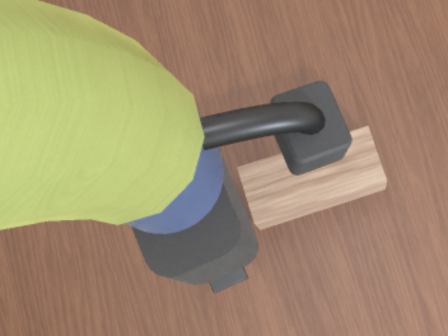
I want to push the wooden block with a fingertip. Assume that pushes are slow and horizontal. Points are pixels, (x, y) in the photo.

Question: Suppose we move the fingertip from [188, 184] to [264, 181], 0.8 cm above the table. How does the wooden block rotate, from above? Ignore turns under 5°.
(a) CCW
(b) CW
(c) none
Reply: c
